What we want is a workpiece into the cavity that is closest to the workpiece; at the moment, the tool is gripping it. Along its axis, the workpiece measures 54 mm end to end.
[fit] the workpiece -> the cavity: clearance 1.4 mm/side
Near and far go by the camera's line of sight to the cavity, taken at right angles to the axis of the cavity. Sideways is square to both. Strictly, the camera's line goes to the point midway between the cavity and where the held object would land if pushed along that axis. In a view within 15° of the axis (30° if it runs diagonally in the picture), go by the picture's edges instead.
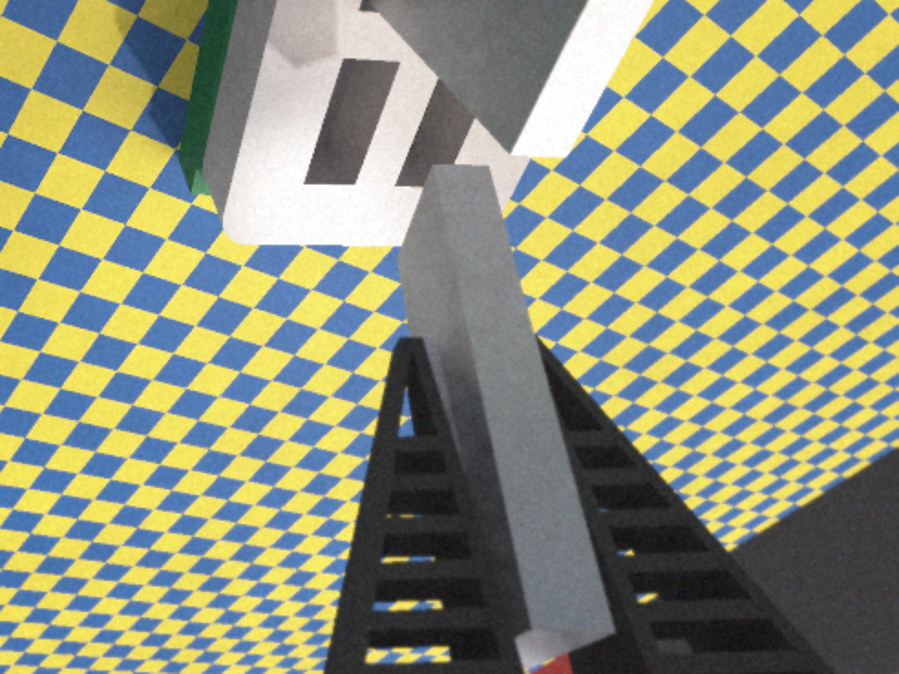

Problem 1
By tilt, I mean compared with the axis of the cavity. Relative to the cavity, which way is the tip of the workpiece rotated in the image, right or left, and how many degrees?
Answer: Right, 18 degrees

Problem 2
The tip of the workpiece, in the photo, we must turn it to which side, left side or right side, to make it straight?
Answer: left

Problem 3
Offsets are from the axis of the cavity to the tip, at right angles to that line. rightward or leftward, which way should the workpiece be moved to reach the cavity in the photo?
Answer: leftward

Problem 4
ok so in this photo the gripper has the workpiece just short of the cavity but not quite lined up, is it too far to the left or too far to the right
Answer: too far to the right

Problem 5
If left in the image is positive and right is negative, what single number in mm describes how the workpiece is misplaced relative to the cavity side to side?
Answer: -3.2 mm

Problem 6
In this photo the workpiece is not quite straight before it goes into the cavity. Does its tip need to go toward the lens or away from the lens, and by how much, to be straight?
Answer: Away from the lens, 4°

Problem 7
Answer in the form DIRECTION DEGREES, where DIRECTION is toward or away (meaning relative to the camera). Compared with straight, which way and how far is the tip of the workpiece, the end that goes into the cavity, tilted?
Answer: toward 4

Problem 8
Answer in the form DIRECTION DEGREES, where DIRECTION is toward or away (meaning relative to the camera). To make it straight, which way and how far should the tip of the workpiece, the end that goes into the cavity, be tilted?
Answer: away 4

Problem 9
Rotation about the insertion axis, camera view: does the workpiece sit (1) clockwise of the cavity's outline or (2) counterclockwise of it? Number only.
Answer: 2
